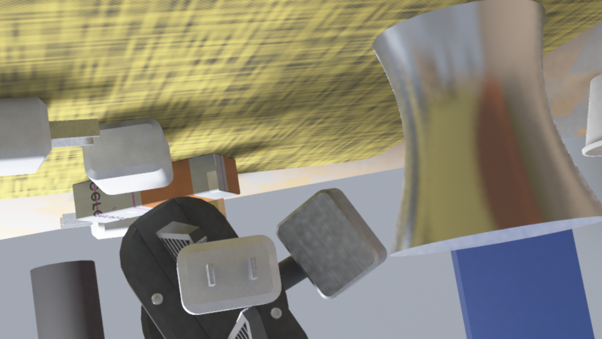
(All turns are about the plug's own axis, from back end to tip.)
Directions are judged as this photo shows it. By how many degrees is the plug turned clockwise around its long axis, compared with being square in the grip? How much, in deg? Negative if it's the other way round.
26
